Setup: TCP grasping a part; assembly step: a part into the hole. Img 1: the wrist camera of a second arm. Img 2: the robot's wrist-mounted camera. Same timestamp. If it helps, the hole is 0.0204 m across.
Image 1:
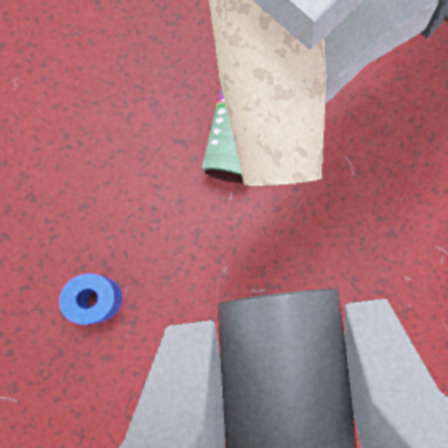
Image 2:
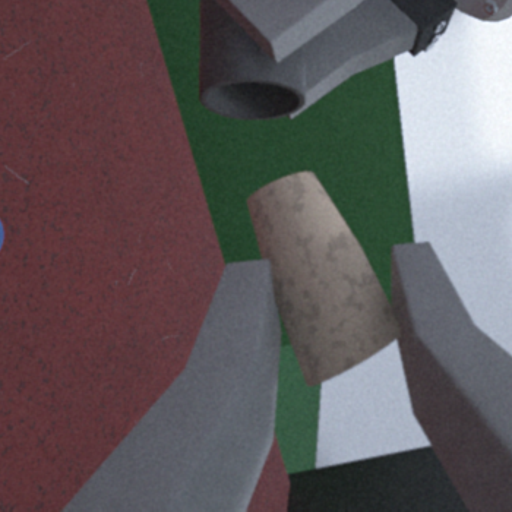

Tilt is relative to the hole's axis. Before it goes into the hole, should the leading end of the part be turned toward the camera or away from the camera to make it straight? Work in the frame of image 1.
toward
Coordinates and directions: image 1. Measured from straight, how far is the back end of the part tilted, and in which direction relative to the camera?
20°, toward the camera
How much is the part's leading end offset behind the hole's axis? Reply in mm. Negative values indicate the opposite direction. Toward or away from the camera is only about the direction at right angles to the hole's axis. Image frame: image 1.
-5
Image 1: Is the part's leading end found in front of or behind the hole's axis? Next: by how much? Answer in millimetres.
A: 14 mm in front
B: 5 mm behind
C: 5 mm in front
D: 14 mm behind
C
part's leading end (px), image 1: [283, 180]
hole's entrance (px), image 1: [279, 296]
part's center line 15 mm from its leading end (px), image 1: [276, 102]
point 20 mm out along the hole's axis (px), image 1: [270, 196]
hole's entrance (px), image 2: [254, 101]
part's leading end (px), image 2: [281, 188]
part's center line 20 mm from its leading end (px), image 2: [319, 274]
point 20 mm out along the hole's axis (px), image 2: [257, 185]
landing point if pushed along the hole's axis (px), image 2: [277, 95]
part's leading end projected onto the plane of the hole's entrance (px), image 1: [294, 293]
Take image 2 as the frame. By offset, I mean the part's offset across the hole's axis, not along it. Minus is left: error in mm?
5 mm
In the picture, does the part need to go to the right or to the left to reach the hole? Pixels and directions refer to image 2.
It needs to go to the left.
